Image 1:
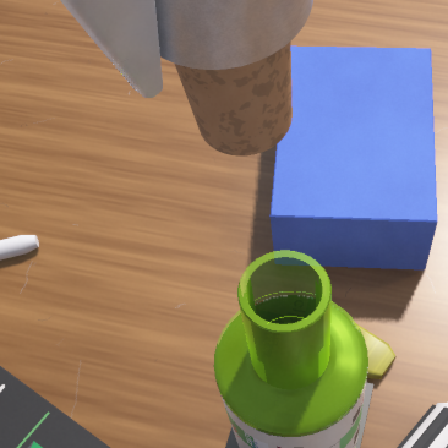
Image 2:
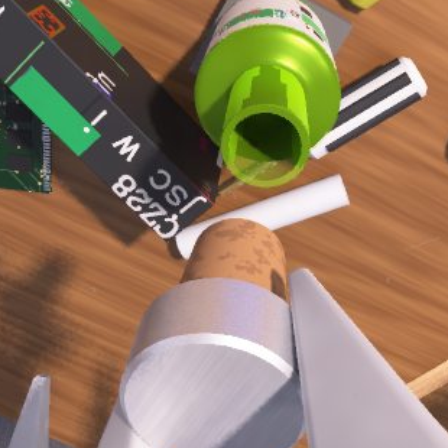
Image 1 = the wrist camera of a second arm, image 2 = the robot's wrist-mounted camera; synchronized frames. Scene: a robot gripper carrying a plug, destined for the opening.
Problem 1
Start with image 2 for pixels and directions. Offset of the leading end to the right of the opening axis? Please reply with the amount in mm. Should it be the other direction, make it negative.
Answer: -4

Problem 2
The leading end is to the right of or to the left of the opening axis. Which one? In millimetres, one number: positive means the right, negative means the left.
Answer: -4

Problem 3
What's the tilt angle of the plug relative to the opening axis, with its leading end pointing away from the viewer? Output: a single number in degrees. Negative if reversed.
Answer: -2

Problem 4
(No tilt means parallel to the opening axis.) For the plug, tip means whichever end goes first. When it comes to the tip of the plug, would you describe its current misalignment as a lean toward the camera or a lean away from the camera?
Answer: Toward

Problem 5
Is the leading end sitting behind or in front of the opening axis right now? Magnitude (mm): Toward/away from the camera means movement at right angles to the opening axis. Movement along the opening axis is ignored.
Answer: 2 mm in front

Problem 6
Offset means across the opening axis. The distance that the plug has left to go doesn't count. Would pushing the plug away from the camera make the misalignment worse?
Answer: No

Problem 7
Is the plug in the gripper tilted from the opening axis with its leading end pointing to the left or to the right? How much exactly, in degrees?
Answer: 2 degrees right
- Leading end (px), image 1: (245, 117)
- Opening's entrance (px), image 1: (284, 289)
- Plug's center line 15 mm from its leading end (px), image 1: (234, 60)
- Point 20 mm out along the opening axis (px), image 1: (280, 251)
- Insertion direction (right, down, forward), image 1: [0.04, 0.47, 0.88]
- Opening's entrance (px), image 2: (265, 147)
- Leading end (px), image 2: (238, 258)
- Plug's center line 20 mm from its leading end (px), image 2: (228, 320)
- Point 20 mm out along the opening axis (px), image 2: (263, 175)
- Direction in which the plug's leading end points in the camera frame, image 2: [0.05, -0.50, 0.86]
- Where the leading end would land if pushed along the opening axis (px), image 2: (250, 138)
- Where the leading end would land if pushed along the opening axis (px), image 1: (267, 284)

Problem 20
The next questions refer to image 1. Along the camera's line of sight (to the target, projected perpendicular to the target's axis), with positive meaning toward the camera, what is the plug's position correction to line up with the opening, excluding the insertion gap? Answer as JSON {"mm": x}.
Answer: {"mm": 2}
